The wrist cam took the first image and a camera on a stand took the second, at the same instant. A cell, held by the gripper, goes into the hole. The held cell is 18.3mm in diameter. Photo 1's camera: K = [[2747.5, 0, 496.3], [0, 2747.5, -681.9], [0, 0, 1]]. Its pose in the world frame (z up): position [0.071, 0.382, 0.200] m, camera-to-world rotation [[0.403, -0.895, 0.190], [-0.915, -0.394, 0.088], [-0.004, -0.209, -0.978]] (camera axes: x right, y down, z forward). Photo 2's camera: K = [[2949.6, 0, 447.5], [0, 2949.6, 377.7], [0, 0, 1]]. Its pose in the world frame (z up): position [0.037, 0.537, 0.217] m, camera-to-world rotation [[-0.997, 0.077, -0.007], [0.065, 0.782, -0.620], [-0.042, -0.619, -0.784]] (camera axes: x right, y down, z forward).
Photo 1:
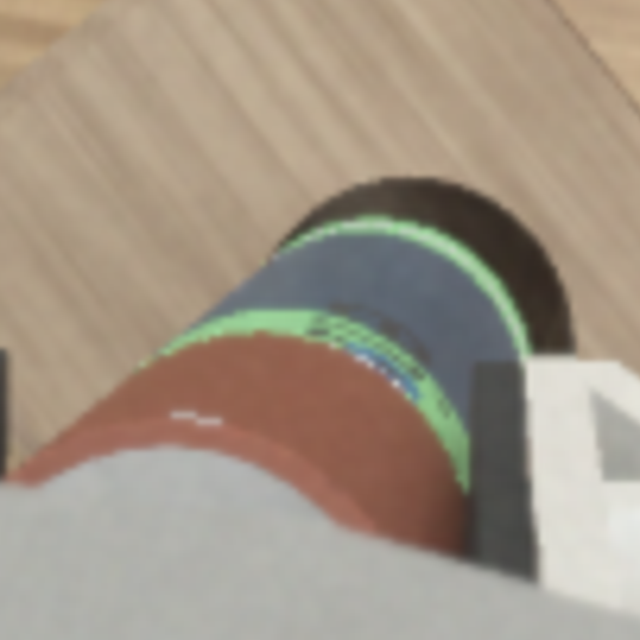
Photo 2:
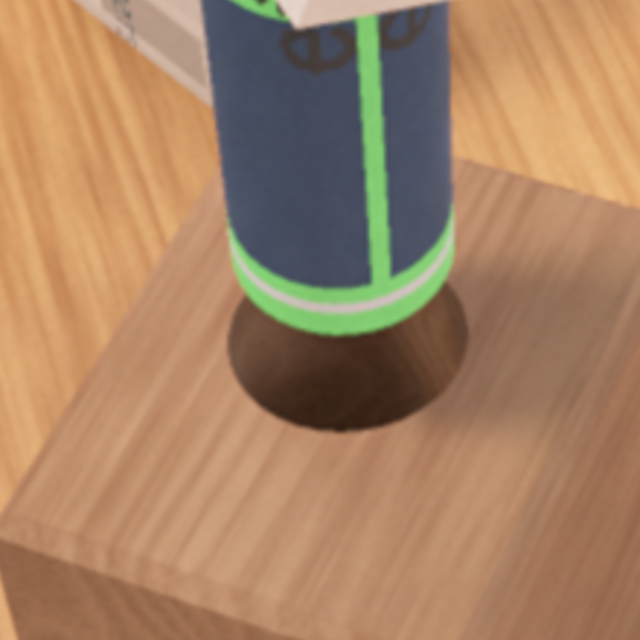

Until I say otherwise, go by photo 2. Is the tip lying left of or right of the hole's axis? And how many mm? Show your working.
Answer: Tip at (343, 246), hole at (347, 336)
Gap along the axis ≈ 13.5 mm
Pushed straight in, it lands at (354, 349)
Its miss has a component of 5.2 px right
Scale that way ≈ 11.67 px/mm
Offset = 5.2 / 11.67 = 0.4 mm
=> 0.4 mm right
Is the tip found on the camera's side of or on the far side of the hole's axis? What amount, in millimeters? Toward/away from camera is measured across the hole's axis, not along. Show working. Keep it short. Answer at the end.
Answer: Tip at (343, 246), hole at (347, 336)
Gap along the axis ≈ 13.5 mm
Pushed straight in, it lands at (354, 349)
Its miss has a component of 13.1 px towards the camera
Scale that way ≈ 9.04 px/mm
Offset = 13.1 / 9.04 = 1.4 mm
=> 1.4 mm to the camera's side
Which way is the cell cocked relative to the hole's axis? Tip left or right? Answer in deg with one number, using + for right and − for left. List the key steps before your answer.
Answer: Tip at (343, 246)
20 mm back along its center line: (331, 87)
If it were straight, that would be at (324, 75)
The difference has a component of 5.4 px right
At about 13.07 px/mm, that's 5.4 / 13.07 = 0.4 mm
Its tail end leans asin(0.4 / 20) = 1° that way, so its tip points left
=> -1
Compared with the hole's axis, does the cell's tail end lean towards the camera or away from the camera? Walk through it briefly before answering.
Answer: Tip at (343, 246)
20 mm back along its center line: (331, 87)
If it were straight, that would be at (324, 75)
The difference has a component of 11.4 px towards the camera
At about 9.41 px/mm, that's 11.4 / 9.41 = 1.2 mm
Its tail end leans asin(1.2 / 20) = 3° that way, so its tip points away from the camera
=> Towards
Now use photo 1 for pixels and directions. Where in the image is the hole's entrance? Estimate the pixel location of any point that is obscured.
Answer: (409, 350)
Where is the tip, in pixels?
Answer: (374, 385)
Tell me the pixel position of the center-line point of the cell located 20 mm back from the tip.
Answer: (329, 452)
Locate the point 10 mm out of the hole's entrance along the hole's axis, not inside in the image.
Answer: (403, 377)
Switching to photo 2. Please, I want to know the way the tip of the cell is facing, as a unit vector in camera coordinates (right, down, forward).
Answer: [0.02, 0.57, 0.82]
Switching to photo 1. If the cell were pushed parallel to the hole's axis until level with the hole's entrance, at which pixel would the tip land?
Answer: (384, 348)
